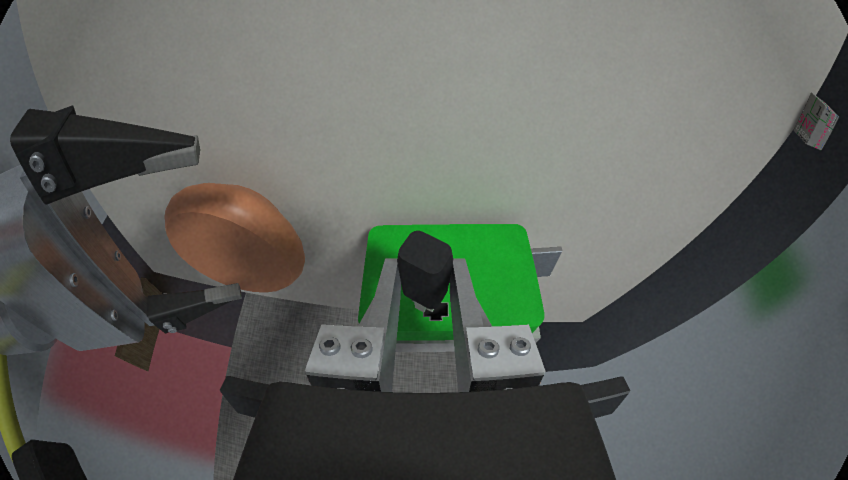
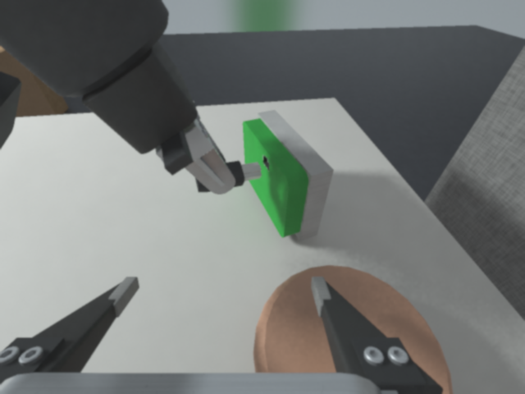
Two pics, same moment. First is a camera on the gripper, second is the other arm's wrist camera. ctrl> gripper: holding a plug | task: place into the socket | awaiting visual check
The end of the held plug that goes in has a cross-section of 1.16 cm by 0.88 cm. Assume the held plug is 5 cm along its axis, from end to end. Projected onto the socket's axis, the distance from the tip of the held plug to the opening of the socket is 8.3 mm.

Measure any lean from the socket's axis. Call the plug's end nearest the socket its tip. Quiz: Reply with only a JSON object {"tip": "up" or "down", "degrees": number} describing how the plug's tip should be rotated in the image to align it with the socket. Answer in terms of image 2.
{"tip": "up", "degrees": 4}

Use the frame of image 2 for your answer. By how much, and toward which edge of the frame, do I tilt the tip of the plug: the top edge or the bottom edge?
4° toward the top edge

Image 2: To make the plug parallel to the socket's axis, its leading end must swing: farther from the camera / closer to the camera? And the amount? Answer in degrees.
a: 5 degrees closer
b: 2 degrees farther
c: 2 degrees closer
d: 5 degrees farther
c

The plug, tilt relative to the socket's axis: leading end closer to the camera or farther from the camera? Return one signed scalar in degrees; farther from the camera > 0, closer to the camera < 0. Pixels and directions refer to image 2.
2

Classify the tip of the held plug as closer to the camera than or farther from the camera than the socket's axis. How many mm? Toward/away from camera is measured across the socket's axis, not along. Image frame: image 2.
3 mm closer

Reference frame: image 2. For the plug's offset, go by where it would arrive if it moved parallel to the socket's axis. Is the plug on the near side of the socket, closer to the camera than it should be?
Yes

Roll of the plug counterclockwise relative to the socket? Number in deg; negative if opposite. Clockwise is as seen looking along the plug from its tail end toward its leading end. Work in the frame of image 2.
-30

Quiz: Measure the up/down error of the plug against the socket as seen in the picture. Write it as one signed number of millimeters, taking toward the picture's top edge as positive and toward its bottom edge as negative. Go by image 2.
-4 mm
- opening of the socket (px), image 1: [435, 309]
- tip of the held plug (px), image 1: [425, 301]
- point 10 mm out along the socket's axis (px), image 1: [436, 301]
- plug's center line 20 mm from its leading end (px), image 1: [425, 285]
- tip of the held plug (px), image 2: [259, 170]
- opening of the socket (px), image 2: [266, 163]
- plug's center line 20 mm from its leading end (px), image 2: [235, 174]
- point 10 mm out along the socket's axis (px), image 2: [254, 165]
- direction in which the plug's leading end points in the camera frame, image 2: [0.93, -0.19, 0.32]
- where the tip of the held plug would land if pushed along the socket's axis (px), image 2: [268, 167]
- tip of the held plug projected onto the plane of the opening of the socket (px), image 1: [425, 307]

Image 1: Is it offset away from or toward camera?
Away

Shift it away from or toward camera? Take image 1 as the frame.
Toward
